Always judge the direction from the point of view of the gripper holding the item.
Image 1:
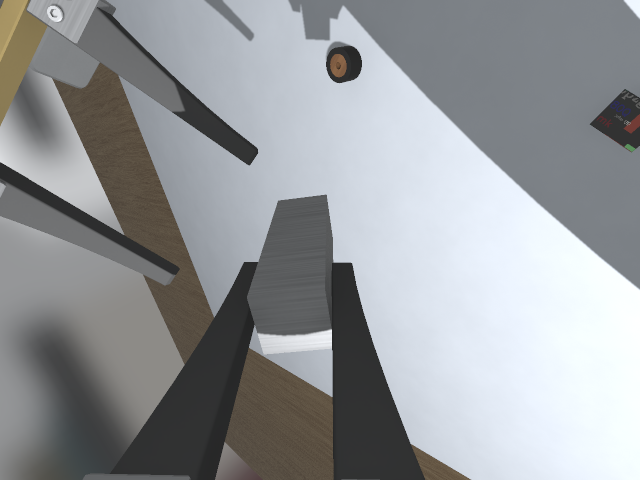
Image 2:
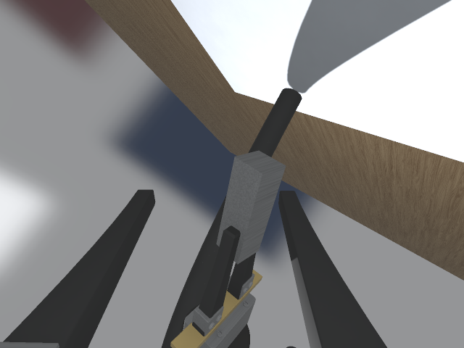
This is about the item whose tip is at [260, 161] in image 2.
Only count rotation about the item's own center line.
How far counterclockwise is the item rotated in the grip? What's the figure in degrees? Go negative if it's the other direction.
8
